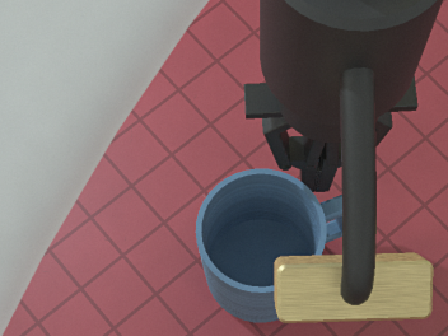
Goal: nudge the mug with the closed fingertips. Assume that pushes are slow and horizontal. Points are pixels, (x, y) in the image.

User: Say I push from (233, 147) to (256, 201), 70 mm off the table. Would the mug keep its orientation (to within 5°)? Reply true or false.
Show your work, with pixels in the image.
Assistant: In the image, it goes mostly down.
The center of mass is at (269, 250). Projected to the push's height, it's at (269, 233).
The push's line passes through the center of mass.
Pushing down, through the center of mass, slides it with almost no turn.
Answer: true
